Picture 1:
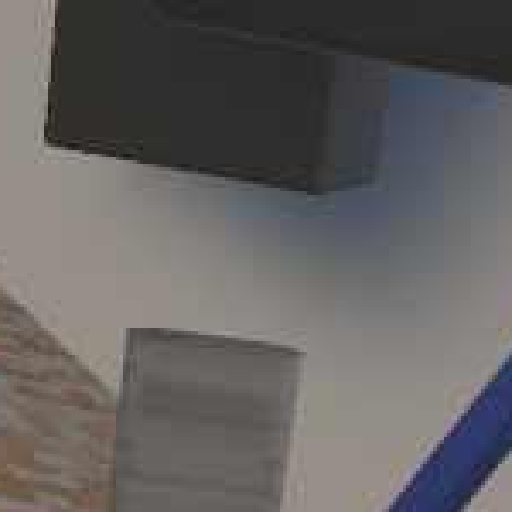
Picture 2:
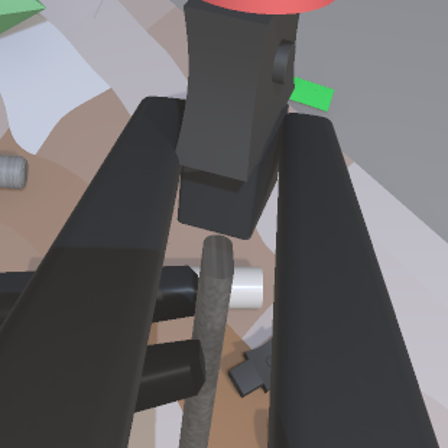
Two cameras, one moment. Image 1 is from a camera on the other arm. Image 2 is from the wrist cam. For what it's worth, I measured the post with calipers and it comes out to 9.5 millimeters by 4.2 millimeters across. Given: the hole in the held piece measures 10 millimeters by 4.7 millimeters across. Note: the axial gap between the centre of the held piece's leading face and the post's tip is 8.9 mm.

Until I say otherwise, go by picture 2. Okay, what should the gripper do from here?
Turn the held piece 20° counterclockwise, as seen from its back end. Move the held piece 1.4 mm toward the camera. Then guide it straight on.
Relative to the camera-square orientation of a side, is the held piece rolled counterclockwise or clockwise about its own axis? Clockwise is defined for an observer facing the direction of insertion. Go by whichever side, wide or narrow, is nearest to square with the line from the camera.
Clockwise
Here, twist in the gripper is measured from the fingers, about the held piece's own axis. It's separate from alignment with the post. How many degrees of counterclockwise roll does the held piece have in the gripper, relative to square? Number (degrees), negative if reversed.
-13
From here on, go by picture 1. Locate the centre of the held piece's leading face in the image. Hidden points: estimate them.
[212, 164]
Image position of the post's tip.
[215, 342]
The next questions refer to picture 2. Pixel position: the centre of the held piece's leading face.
[229, 200]
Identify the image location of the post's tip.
[218, 256]
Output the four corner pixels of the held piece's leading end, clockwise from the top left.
[211, 162], [278, 179], [248, 242], [175, 223]
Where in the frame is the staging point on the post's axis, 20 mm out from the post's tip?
[234, 137]
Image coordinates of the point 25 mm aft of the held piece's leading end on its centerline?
[249, 32]
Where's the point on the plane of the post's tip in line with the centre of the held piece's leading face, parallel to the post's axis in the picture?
[222, 250]
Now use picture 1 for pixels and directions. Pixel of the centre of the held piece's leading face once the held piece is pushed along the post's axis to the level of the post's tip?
[190, 337]
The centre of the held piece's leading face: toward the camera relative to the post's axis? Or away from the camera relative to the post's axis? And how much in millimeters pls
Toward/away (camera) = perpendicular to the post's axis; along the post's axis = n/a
Away, 0.6 mm
